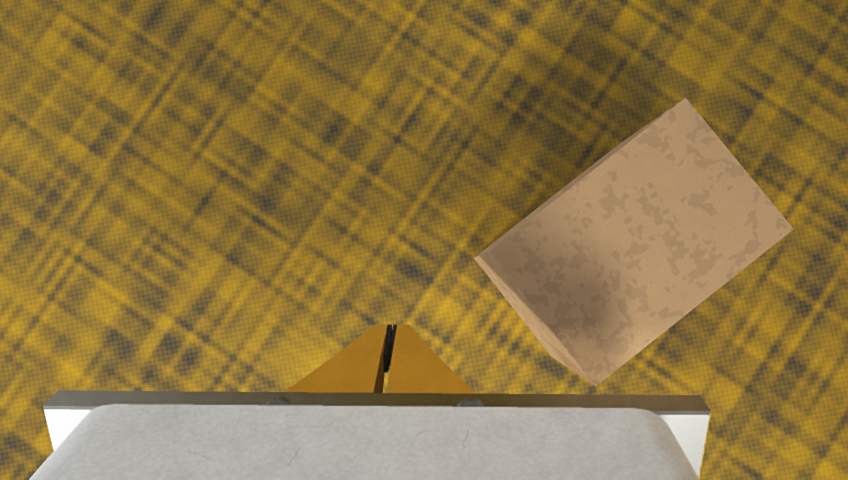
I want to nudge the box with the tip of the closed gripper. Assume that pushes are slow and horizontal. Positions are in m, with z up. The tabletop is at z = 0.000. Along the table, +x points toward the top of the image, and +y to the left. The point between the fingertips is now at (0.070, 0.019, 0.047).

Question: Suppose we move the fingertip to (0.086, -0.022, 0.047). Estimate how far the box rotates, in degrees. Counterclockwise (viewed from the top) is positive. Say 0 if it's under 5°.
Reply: 0

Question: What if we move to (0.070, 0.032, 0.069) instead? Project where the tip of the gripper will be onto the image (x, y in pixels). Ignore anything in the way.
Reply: (326, 341)

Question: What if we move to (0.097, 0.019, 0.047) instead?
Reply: (392, 225)

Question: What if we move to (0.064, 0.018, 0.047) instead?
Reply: (394, 355)

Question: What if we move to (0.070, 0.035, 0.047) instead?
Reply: (329, 332)
